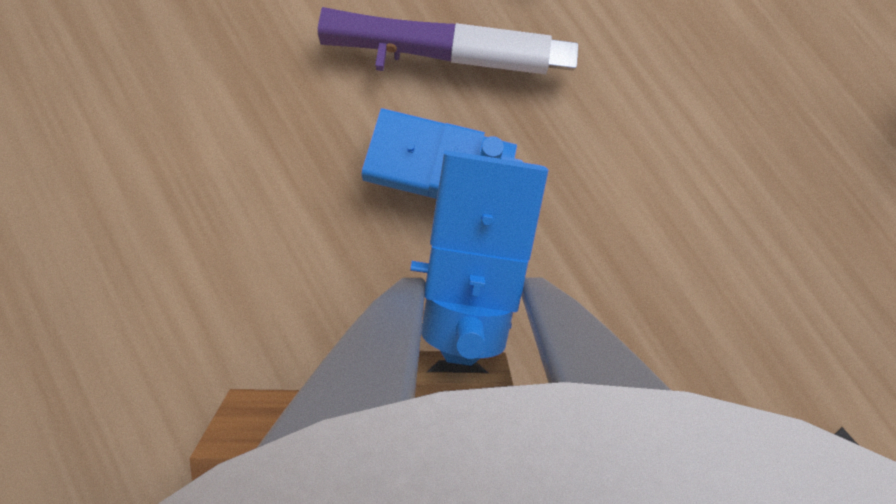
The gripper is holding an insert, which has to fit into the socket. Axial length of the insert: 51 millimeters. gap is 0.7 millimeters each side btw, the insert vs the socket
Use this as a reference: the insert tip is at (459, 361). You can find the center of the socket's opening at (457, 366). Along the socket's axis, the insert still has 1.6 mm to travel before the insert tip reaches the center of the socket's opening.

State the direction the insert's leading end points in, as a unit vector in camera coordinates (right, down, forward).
[-0.16, 0.94, 0.29]
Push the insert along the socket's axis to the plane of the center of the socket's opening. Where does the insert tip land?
(458, 367)
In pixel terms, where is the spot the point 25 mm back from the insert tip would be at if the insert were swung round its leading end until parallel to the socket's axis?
(463, 268)
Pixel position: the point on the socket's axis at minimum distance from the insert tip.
(457, 360)
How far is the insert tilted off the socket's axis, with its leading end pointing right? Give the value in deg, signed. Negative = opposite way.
-7
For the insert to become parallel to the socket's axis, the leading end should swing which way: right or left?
right
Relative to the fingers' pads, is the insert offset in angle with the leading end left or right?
left
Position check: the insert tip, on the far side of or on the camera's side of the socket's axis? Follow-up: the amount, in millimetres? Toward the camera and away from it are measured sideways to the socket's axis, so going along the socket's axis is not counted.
0 mm
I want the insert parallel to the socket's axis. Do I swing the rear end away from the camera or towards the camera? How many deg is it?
1 degree towards
